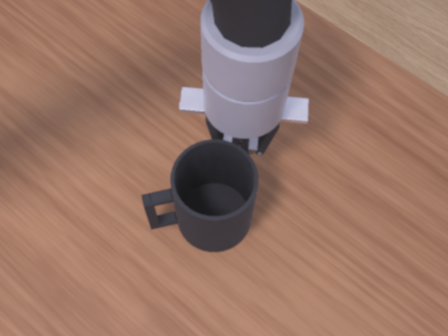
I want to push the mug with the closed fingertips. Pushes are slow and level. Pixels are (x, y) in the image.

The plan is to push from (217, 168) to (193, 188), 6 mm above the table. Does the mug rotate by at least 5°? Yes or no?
Yes
